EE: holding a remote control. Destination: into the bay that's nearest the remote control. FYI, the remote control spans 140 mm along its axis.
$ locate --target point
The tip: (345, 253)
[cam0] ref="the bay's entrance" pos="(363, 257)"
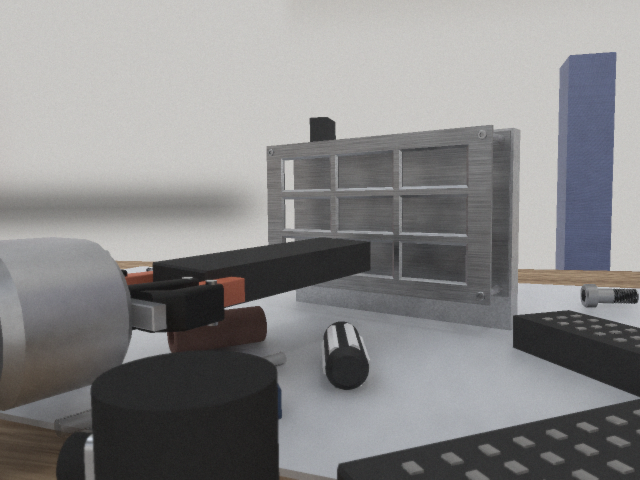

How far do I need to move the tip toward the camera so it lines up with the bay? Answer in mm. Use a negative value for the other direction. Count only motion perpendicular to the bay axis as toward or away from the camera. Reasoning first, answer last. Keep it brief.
Tip at (345, 253), bay at (363, 257)
Gap along the axis ≈ 18.1 mm
Pushed straight in, it lands at (360, 250)
Its miss has a component of 2.4 px away from the camera
Scale that way ≈ 1.19 px/mm
Offset = 2.4 / 1.19 = 2.0 mm
Answer: +2.0
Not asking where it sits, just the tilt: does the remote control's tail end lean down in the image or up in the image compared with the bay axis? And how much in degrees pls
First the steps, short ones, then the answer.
Tip at (345, 253)
50 mm back along its center line: (298, 262)
If it were straight, that would be at (299, 260)
The difference has a component of 2.1 px down in the image
At about 1.65 px/mm, that's 2.1 / 1.65 = 1.3 mm
Its tail end leans asin(1.3 / 50) = 1° that way, so its tip points up in the image
Answer: 1° down
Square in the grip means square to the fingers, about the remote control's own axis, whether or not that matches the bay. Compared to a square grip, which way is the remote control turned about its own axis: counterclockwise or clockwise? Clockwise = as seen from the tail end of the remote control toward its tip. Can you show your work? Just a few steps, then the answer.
Across its tip, its midline runs from (345, 265) to (345, 240)
Square in the fingers, that would run from (346, 265) to (345, 240)
So it's rolled about 2° clockwise
Answer: Clockwise
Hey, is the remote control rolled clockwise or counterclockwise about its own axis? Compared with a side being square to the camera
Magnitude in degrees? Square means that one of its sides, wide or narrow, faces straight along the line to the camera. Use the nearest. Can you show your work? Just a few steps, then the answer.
Across its tip, its midline runs from (345, 265) to (345, 240)
Square to the camera, that would run from (348, 265) to (343, 240)
So it's rolled about 14° clockwise
Answer: 14° clockwise
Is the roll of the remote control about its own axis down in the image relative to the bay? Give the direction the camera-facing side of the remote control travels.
Yes
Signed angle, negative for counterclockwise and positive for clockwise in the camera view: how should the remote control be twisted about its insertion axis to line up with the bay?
-2°
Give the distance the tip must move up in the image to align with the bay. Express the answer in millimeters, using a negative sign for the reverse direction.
-5.2
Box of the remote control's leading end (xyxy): [323, 238, 370, 268]
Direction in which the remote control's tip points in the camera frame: [0.61, -0.09, 0.79]
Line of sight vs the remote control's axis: 35°
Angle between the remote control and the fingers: 2°
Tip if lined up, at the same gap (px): (349, 260)
